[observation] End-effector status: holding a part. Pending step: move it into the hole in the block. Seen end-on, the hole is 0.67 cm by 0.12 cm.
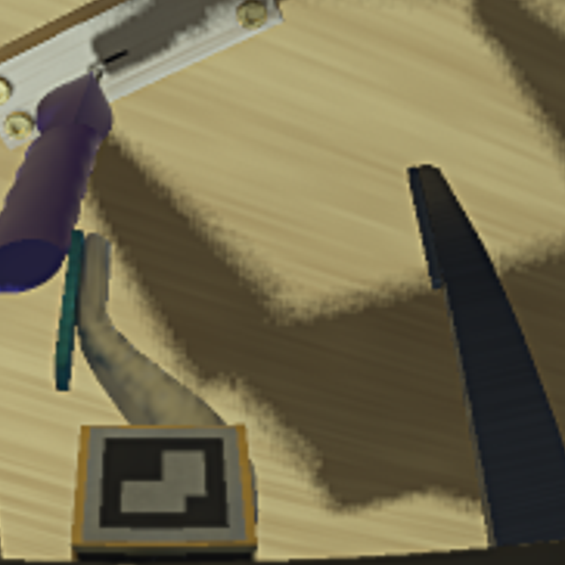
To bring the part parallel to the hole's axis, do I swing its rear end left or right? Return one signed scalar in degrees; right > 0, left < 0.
3
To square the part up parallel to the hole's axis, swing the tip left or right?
left
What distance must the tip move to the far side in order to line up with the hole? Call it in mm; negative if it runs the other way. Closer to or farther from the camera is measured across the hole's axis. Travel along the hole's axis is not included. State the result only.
-3
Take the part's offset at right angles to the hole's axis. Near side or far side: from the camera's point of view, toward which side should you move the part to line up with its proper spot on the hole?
Near side
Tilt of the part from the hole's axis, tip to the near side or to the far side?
far side
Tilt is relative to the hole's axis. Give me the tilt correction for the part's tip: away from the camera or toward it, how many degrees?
Toward the camera, 2°
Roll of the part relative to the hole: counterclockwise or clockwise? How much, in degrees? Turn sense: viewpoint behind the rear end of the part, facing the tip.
Hard to tell from this view: probably between 8 deg clockwise and 20 deg counterclockwise. I'd look again from closer, or from another side.
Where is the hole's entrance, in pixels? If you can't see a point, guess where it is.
(115, 56)
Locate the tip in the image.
(92, 69)
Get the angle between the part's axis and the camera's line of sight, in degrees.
21 deg
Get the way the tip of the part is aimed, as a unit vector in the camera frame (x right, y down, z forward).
[0.07, -0.44, 0.89]
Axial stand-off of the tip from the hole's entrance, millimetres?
1 mm
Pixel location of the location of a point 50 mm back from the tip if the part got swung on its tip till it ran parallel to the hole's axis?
(70, 180)
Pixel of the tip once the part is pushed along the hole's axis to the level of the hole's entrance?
(92, 67)
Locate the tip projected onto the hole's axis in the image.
(115, 58)
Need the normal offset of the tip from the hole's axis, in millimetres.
6 mm
